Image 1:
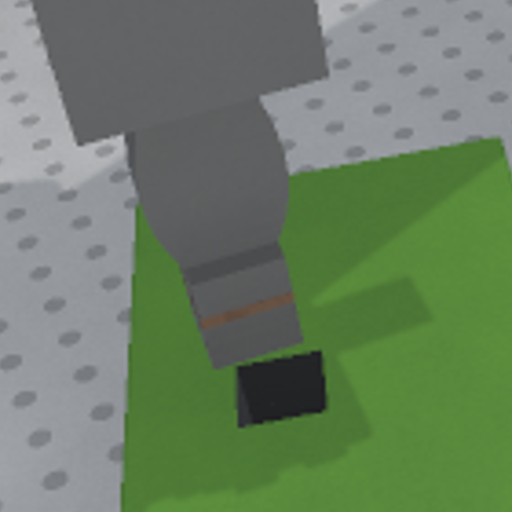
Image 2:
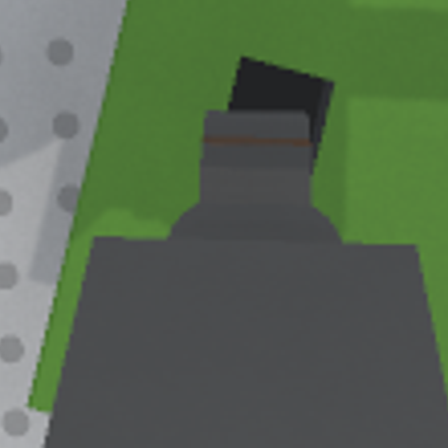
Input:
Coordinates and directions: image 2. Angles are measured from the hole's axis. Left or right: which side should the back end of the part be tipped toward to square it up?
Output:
Left
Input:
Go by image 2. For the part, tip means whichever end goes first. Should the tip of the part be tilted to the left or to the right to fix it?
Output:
The tip should be tilted to the right.
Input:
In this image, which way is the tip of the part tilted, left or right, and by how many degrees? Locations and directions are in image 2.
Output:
Left, 2 degrees
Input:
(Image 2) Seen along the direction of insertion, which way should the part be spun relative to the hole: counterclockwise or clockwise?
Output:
It should be spun clockwise.
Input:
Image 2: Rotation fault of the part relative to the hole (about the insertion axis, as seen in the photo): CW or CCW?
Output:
CCW
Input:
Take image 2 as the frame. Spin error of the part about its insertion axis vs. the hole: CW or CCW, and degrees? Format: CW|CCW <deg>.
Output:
CCW 13
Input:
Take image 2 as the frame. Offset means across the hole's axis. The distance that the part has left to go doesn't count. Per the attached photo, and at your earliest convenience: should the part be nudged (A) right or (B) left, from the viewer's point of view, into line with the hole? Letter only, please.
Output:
A
